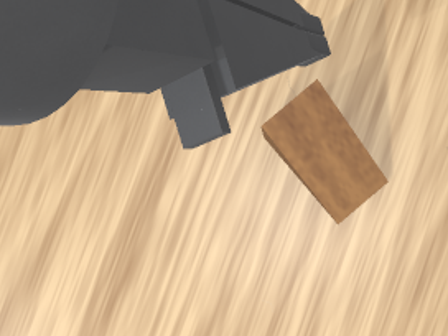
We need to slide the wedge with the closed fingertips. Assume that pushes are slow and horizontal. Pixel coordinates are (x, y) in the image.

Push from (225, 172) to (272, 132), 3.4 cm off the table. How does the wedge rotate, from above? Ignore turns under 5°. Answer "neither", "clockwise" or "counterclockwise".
clockwise
